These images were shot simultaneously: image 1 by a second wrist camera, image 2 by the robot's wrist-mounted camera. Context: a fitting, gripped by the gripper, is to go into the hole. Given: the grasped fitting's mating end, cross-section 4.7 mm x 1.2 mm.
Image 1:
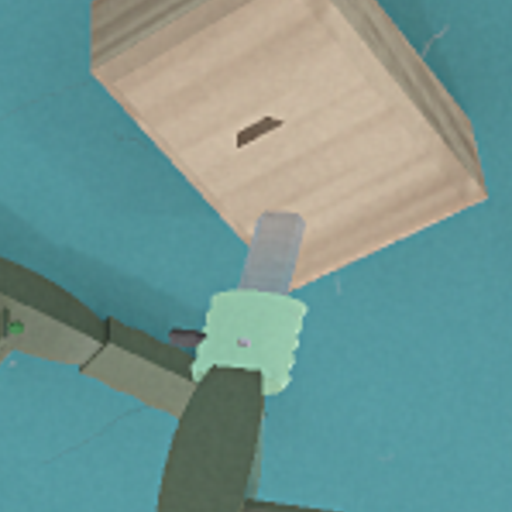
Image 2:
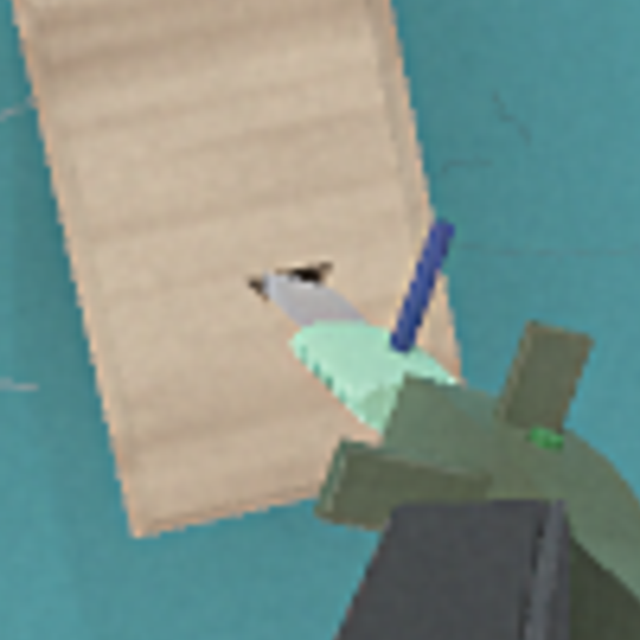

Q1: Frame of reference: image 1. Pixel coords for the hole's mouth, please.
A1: [256, 130]
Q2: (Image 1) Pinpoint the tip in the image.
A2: [281, 215]
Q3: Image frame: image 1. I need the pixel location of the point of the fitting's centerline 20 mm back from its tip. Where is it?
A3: [242, 363]
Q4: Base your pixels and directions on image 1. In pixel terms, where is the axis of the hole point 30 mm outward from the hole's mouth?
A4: [274, 326]
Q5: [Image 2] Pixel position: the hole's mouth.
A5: [291, 283]
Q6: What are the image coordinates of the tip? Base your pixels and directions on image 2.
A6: [293, 288]
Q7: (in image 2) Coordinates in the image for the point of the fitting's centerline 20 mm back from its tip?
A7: [411, 401]
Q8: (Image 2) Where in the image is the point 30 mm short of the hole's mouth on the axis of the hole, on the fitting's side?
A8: [333, 463]
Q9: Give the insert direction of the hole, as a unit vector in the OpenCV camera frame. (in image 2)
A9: [-0.22, -0.24, 0.94]
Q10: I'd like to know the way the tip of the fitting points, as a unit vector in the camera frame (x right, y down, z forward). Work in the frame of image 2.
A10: [-0.46, -0.23, 0.86]
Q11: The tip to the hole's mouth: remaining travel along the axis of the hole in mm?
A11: 10.6 mm
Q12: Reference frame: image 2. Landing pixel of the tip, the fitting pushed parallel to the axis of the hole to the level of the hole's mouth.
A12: [280, 233]
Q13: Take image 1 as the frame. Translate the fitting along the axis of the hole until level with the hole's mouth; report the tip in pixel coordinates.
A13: [275, 151]
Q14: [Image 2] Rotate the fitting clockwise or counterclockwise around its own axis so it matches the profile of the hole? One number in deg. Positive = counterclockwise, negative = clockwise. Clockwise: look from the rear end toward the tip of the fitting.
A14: +31
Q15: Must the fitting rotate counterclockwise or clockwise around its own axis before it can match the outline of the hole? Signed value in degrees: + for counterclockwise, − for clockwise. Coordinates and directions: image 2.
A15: +31
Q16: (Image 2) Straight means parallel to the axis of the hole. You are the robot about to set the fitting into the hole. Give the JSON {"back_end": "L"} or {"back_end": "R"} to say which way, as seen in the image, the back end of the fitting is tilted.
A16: {"back_end": "R"}
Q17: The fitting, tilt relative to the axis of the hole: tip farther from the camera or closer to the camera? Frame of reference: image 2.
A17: Closer
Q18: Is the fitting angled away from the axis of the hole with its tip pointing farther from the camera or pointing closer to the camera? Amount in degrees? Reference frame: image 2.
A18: 3° closer
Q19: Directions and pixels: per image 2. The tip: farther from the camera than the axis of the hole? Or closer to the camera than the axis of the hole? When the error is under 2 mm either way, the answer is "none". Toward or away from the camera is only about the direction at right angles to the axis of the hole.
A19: Closer
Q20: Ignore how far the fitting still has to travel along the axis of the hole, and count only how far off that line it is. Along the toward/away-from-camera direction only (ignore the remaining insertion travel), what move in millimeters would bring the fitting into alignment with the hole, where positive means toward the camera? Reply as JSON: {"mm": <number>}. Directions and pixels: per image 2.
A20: {"mm": -3.4}
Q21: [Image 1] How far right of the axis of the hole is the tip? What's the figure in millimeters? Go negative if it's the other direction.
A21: +1.6
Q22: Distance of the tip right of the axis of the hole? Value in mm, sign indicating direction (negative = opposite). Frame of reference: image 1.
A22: +1.6
